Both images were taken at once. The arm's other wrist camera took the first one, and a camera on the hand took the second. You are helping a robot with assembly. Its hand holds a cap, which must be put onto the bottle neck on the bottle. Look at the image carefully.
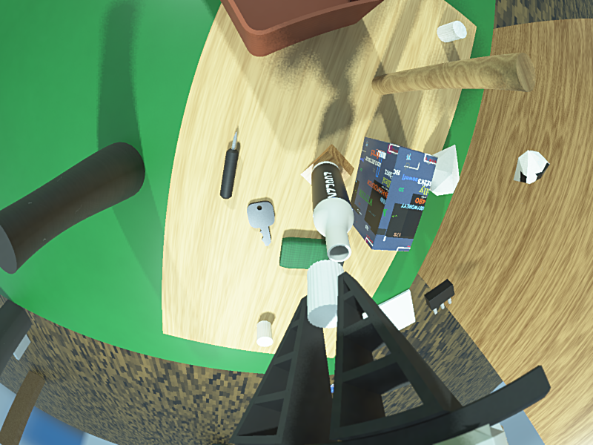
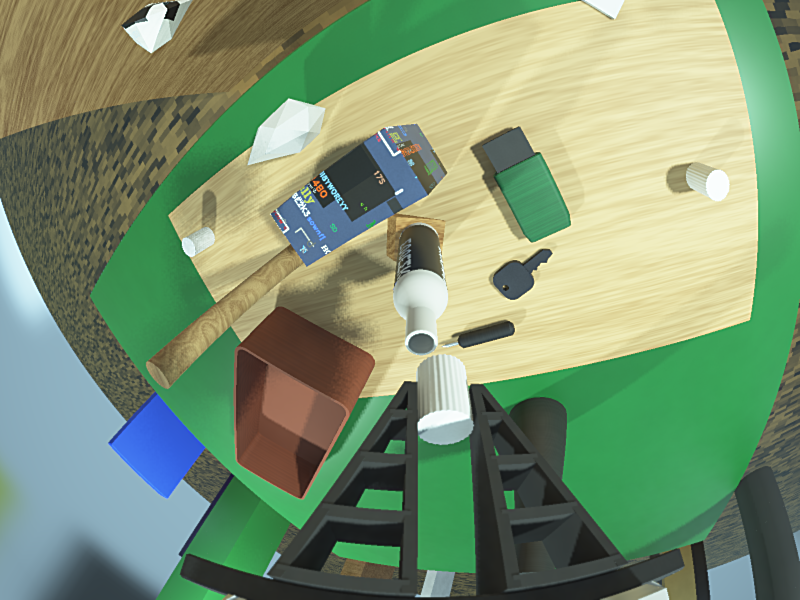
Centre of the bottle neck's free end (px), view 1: (339, 253)
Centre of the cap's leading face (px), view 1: (325, 273)
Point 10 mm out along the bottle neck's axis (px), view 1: (341, 268)
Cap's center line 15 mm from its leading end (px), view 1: (327, 300)
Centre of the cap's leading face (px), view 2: (440, 372)
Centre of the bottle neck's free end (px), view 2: (421, 343)
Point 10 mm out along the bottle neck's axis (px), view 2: (421, 363)
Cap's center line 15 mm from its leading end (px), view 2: (443, 407)
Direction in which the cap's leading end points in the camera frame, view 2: [0.04, -0.52, 0.86]
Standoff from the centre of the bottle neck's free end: 11 mm
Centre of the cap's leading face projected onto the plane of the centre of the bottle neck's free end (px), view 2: (439, 351)
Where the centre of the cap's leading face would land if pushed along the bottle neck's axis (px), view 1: (324, 257)
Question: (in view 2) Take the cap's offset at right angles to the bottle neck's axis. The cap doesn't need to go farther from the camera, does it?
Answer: No, it doesn't.
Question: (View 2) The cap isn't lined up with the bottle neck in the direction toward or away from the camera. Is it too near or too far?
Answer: Too far
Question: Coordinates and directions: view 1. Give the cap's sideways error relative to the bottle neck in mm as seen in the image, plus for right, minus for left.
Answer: -7 mm
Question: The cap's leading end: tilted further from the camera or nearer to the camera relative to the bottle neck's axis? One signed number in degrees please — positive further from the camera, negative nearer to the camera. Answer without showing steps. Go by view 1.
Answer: -1.0
